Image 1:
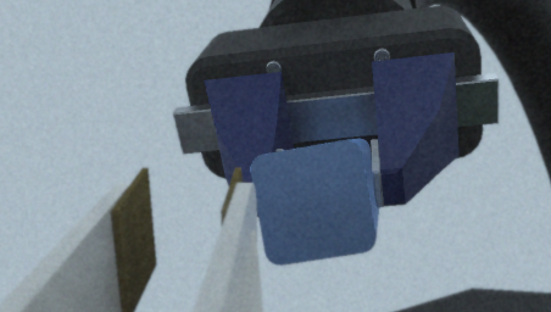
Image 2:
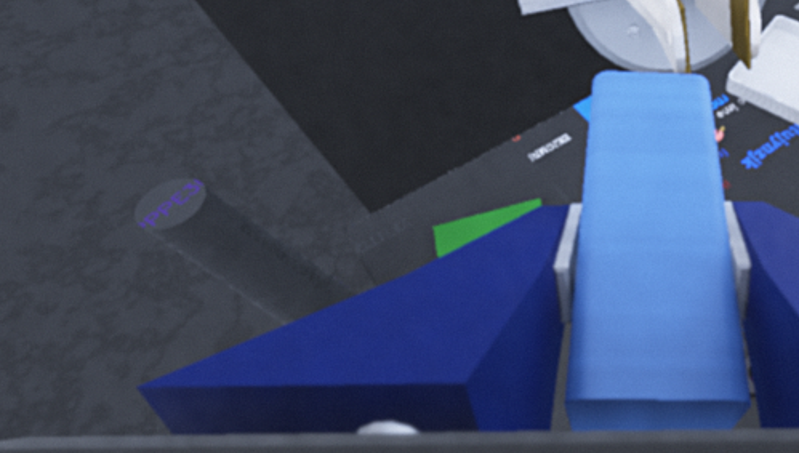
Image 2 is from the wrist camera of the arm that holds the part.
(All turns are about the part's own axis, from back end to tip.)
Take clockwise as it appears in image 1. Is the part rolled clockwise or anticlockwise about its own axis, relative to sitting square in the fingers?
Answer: anticlockwise

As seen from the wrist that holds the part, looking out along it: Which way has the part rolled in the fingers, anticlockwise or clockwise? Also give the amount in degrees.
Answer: 4° clockwise

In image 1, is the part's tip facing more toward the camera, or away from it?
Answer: toward
